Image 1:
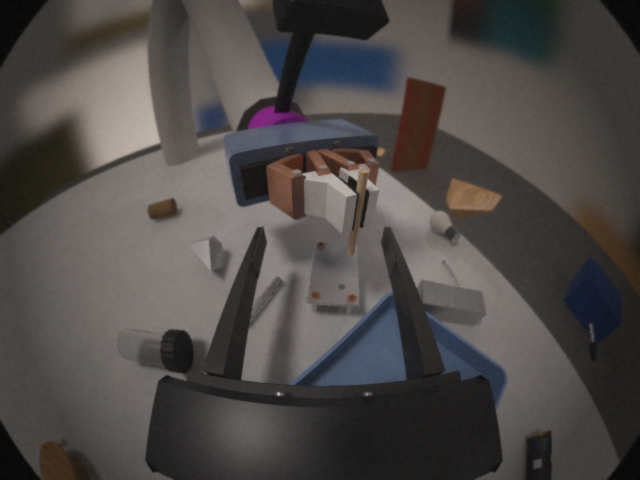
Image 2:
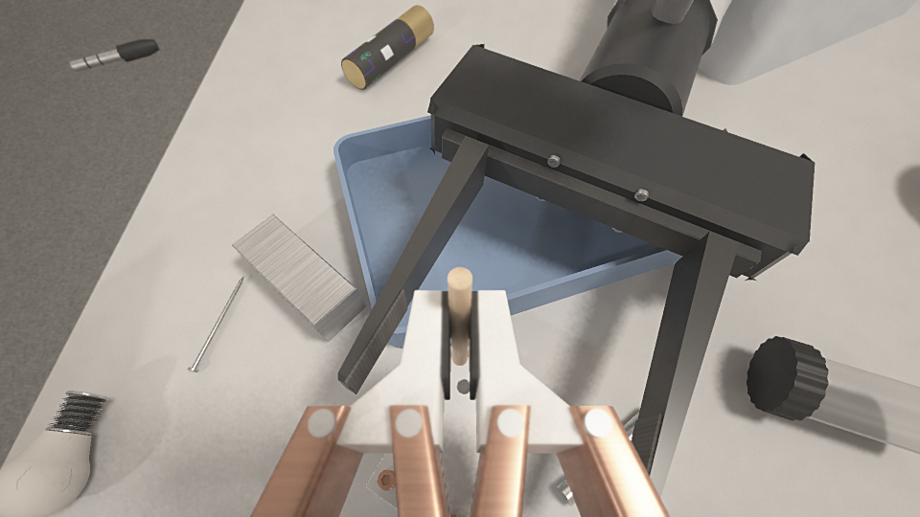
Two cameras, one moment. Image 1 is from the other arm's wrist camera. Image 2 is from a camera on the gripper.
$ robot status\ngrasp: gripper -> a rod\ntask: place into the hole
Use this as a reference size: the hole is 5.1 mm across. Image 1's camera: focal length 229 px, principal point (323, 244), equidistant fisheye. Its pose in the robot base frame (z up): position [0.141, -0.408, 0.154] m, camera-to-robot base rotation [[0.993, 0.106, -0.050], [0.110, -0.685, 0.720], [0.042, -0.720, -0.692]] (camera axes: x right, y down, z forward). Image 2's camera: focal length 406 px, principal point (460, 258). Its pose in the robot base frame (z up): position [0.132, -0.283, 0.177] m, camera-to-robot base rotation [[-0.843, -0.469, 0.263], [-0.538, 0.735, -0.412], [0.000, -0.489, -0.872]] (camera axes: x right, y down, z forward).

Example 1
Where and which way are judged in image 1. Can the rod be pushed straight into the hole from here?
Not yet. Move the rod 1.8 mm to the left. Then slide it straight in.

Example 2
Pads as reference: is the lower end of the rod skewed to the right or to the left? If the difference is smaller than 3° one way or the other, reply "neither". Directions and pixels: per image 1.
neither

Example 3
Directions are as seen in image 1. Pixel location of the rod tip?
(350, 252)

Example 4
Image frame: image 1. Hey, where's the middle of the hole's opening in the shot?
(341, 286)

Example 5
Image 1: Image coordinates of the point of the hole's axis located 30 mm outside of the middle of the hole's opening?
(346, 258)

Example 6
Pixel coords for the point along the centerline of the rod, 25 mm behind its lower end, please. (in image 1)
(356, 220)

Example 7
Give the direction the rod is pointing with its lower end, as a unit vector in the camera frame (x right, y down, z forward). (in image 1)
[-0.04, 0.72, 0.69]

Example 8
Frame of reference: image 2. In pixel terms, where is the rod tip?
(460, 358)

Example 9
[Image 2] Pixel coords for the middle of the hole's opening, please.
(464, 386)

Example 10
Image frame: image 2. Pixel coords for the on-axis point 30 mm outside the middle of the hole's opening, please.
(465, 365)

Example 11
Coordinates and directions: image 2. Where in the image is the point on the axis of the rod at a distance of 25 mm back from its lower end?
(460, 330)

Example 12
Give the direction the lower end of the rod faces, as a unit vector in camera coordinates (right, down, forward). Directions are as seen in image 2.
[0.00, 0.49, 0.87]

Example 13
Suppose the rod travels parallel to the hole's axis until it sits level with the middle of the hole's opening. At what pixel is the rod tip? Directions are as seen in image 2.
(460, 383)

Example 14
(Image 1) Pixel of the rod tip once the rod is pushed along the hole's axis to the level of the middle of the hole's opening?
(344, 286)
